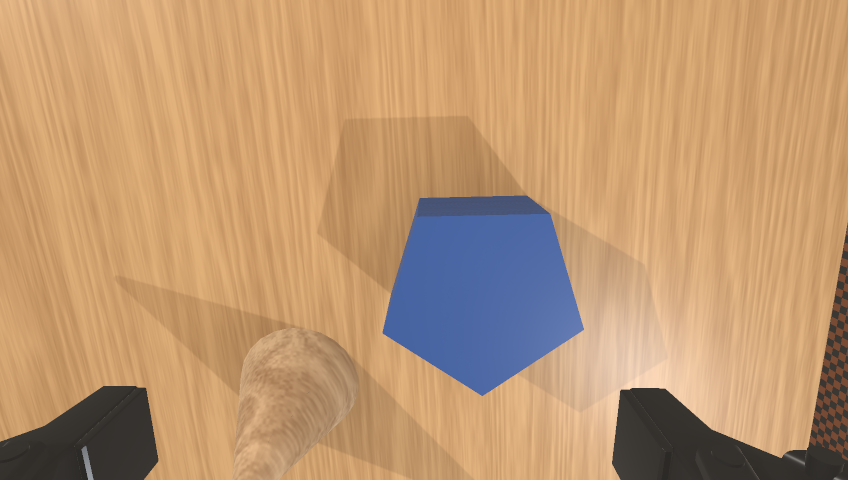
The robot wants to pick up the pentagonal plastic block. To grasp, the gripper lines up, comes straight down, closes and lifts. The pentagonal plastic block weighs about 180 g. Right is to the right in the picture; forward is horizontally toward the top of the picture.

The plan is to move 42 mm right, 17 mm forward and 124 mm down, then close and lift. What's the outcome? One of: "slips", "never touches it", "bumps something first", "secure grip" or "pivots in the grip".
secure grip

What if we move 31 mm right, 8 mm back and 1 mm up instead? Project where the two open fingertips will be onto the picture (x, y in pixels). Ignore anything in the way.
(298, 460) and (760, 463)

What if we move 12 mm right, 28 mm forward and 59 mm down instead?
(282, 233) and (591, 233)

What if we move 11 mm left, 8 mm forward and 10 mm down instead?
(124, 366) and (553, 367)

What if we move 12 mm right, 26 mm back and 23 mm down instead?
(258, 453) and (618, 455)

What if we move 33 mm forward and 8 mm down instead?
(153, 264) and (616, 265)

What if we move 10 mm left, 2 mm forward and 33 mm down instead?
(185, 343) and (535, 344)
